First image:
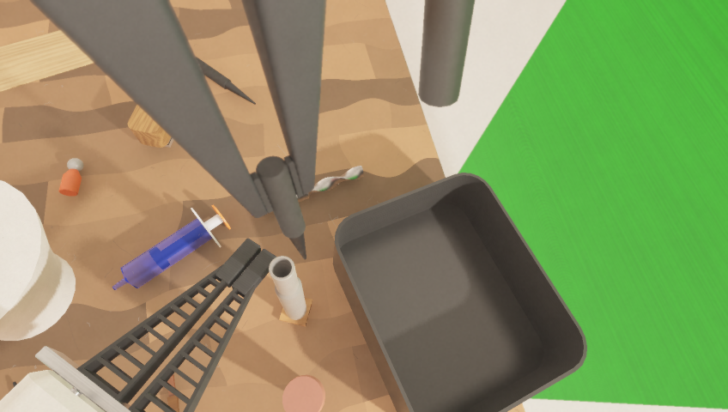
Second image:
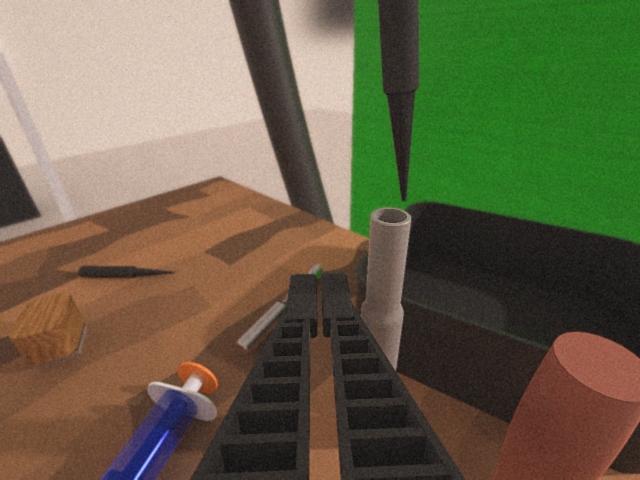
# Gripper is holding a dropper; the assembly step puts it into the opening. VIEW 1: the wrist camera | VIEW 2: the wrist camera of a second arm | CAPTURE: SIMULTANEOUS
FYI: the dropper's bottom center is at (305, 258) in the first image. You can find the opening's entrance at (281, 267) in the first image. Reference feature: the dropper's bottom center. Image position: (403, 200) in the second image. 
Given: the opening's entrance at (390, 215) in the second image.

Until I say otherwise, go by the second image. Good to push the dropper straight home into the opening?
Not yet. Tilt the dropper's upper end 7° to the right, pivoting on its bottom. Move the dropper 4.0 mm to the left and 12.6 mm toward the viewer. Then guide it straight in.
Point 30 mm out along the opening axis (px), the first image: (275, 250)
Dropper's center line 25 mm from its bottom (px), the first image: (297, 239)
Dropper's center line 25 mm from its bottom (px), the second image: (401, 131)
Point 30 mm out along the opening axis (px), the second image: (399, 124)
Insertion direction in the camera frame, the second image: [0.02, 0.87, 0.50]
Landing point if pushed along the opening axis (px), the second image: (403, 201)
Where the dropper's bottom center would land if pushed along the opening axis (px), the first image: (305, 258)
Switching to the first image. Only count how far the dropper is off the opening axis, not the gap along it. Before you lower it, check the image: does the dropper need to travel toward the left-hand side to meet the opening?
Yes
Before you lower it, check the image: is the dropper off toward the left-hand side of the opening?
No
